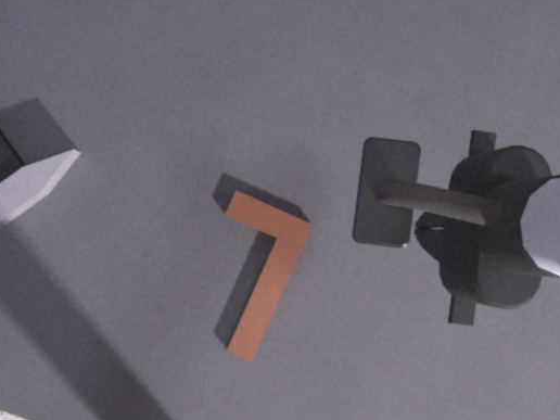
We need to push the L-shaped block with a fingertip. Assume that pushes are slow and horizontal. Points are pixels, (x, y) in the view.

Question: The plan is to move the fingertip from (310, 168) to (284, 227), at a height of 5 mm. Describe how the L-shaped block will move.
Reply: It slides along with almost no turn.
